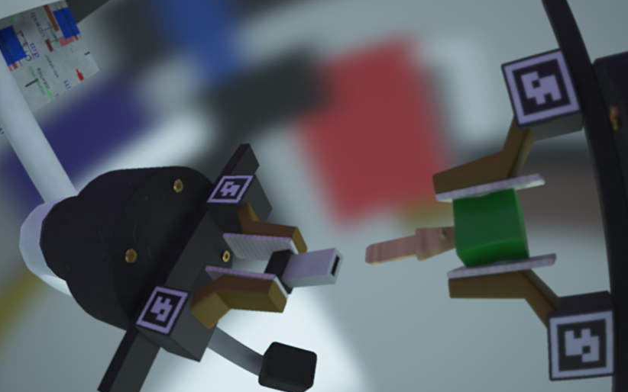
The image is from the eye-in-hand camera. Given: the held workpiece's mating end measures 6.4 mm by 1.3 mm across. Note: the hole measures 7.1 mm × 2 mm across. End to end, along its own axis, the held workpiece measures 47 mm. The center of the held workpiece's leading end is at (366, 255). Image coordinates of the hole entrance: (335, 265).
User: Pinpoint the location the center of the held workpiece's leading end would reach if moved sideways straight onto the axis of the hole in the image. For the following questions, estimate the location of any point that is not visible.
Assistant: (357, 262)
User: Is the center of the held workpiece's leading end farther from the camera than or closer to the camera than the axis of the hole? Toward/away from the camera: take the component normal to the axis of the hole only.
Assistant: farther
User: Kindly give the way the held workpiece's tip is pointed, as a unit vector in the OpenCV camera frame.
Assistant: [-0.83, 0.23, 0.51]
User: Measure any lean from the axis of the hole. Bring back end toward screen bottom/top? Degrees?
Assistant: Toward screen bottom, 2°
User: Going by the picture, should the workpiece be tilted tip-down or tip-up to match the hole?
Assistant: tip-up
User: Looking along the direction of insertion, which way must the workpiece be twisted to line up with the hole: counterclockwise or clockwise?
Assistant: clockwise
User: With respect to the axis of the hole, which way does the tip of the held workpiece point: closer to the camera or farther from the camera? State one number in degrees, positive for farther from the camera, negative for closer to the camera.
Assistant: -2
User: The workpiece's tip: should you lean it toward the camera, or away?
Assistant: away
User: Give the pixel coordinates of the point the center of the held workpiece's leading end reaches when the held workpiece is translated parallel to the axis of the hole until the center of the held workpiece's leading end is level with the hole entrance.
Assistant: (344, 258)
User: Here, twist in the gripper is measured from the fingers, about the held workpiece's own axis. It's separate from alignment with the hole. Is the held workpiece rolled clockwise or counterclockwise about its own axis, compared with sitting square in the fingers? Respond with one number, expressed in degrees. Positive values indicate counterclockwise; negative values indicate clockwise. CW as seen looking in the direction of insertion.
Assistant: -29
